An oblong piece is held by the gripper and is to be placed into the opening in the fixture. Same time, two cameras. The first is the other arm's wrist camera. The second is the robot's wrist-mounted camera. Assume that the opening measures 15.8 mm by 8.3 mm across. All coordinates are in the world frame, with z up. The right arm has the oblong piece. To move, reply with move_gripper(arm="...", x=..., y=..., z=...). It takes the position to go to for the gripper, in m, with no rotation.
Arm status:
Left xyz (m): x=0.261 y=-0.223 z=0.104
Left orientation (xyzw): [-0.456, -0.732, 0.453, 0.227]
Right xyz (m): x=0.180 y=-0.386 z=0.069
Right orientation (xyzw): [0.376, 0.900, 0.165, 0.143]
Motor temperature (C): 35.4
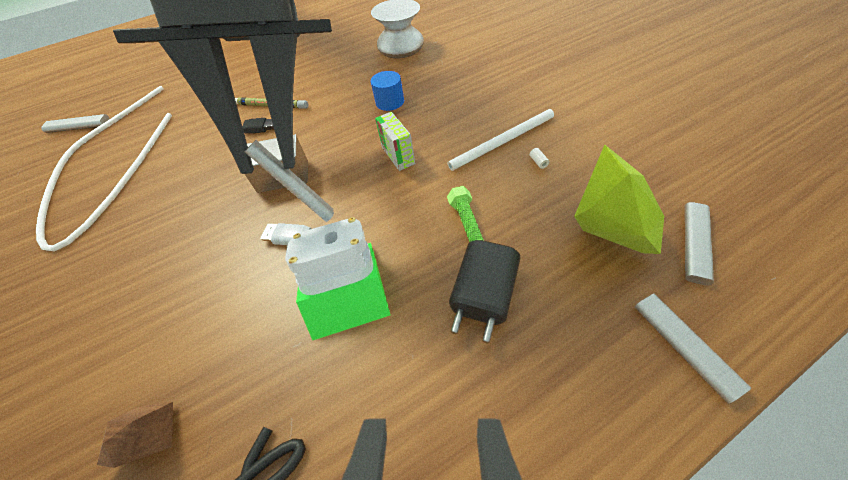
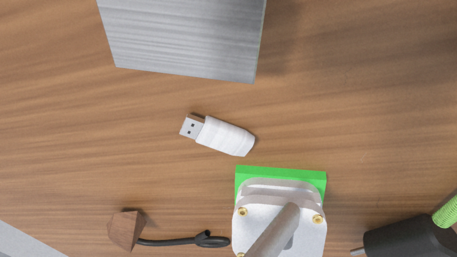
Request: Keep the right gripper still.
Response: move_gripper(arm="right", x=0.180, y=-0.386, z=0.069)
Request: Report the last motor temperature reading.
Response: 35.4 C
